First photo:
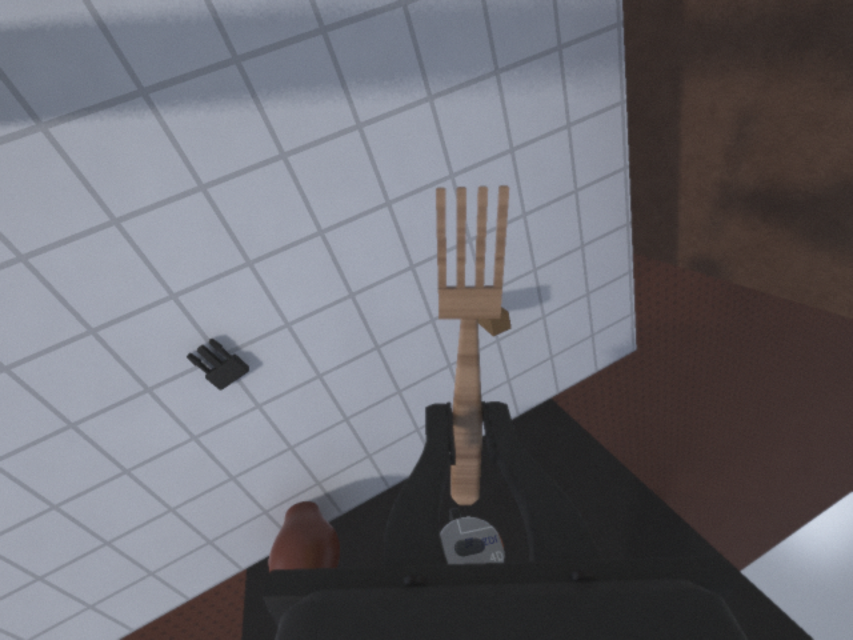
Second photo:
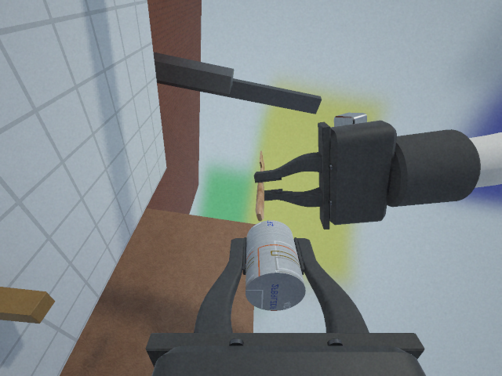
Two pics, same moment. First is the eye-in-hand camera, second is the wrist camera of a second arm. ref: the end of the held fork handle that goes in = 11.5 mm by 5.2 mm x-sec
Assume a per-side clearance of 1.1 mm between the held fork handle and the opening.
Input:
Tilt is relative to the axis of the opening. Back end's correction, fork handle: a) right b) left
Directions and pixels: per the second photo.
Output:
b

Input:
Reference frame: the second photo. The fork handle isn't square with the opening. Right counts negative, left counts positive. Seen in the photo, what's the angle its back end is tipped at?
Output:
-3°

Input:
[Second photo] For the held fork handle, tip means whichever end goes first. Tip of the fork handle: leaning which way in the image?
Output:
Left

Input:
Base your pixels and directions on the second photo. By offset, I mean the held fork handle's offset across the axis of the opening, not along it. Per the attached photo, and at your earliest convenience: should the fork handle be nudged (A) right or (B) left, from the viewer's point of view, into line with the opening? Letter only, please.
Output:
A

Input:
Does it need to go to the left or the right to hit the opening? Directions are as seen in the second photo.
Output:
right

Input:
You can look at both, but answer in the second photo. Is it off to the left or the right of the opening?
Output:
left

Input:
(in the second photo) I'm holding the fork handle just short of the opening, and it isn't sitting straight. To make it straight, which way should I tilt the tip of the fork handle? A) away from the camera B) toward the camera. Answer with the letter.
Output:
A
